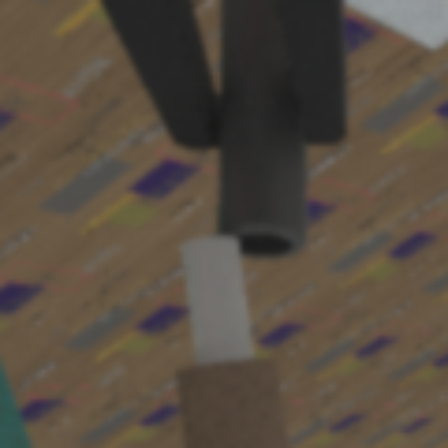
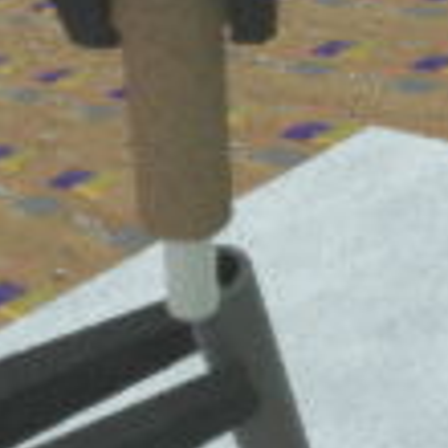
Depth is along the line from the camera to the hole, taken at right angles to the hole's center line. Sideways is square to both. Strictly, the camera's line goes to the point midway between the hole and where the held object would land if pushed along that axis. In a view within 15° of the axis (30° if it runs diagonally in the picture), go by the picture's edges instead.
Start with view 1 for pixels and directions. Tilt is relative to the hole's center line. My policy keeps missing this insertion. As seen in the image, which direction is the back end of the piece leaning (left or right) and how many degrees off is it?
Right, 8 degrees
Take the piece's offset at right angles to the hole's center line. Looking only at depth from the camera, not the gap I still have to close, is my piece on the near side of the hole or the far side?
It's on the near side.
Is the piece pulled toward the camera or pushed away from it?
pulled
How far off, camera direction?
2.1 mm too close to the camera.
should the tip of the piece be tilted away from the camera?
yes
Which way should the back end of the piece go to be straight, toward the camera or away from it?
Toward the camera, by 10°.
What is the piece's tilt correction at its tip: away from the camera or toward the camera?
The tip needs 10° away from the camera.
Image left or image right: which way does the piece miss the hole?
Image left
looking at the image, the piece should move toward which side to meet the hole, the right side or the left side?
the right side
